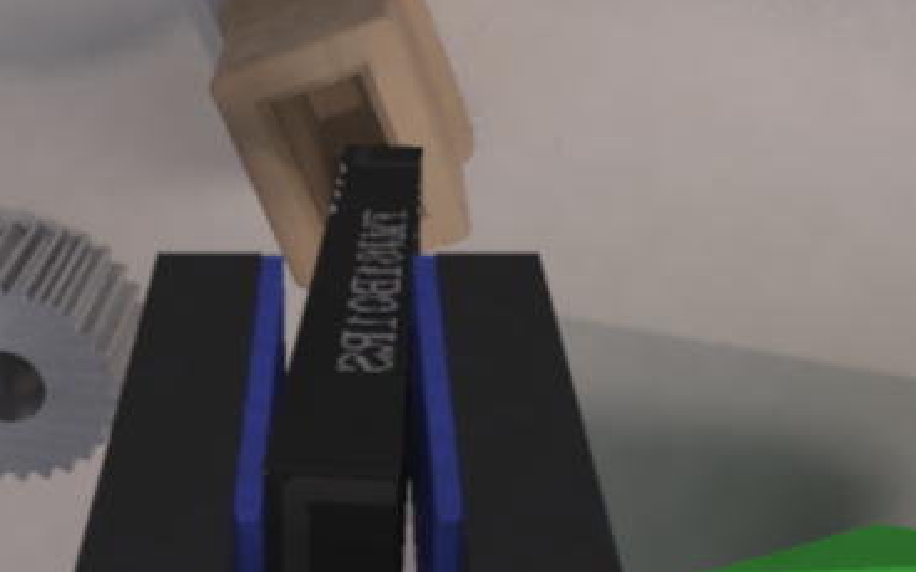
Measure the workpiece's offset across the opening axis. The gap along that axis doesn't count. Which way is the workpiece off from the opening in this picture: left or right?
right
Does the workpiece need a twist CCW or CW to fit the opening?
It needs a 21° twist CCW.
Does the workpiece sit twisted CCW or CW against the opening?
It sits twisted 21° CW.
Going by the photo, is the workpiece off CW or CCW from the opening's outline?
It's off 21° CW.
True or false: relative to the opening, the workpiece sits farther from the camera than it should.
False
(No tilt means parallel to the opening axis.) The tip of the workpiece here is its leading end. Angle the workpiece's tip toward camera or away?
toward
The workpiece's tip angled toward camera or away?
away
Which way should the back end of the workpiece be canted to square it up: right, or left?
It should be canted right.
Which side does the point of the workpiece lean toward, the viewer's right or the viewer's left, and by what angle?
The viewer's right, 3°
